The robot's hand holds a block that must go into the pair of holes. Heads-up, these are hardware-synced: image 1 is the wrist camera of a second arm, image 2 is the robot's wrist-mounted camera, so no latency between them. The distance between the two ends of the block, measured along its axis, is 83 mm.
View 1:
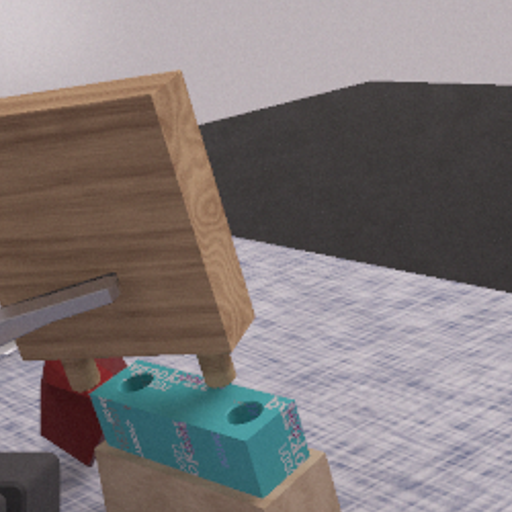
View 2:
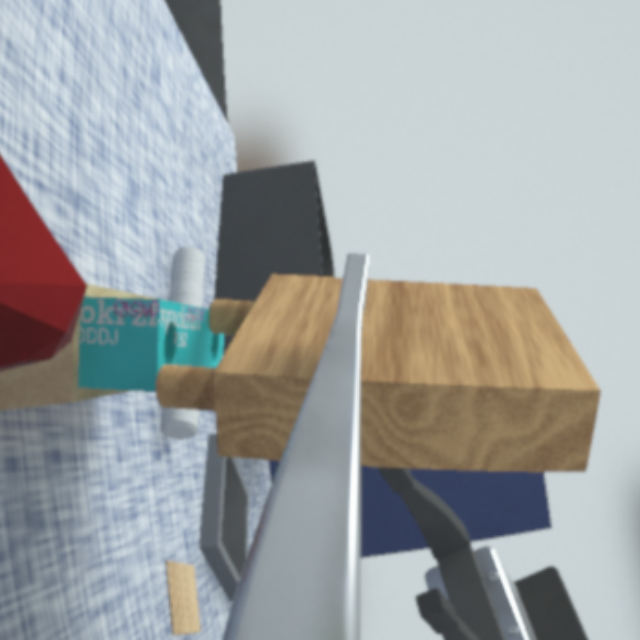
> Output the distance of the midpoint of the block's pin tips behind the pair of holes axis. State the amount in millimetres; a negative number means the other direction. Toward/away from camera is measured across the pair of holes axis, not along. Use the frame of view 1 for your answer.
10.6

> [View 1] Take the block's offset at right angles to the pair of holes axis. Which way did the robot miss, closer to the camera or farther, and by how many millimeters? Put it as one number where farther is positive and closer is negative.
+10.6 mm

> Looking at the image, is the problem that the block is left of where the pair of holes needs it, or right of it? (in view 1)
It's left of it.

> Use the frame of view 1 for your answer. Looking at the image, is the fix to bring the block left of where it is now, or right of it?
The fix is to bring it right.

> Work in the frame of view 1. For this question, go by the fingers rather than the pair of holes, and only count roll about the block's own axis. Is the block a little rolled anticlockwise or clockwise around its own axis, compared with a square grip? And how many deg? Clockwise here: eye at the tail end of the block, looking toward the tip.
clockwise, 25.7°

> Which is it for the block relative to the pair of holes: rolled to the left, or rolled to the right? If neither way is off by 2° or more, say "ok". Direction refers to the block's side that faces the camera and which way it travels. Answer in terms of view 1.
right
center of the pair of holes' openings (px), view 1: (186, 396)
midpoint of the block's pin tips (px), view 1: (152, 382)
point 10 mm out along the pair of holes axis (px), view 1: (176, 364)
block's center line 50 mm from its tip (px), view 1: (94, 218)
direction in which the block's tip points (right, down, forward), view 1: [0.24, 0.88, 0.40]
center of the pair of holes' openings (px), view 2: (196, 345)
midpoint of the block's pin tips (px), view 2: (189, 347)
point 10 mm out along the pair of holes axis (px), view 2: (236, 347)
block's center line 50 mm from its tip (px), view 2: (413, 359)
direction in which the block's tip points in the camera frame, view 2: [-1.00, -0.05, -0.01]
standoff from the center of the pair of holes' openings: 1.8 mm
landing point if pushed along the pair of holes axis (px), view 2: (181, 346)
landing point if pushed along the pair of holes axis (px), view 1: (154, 388)
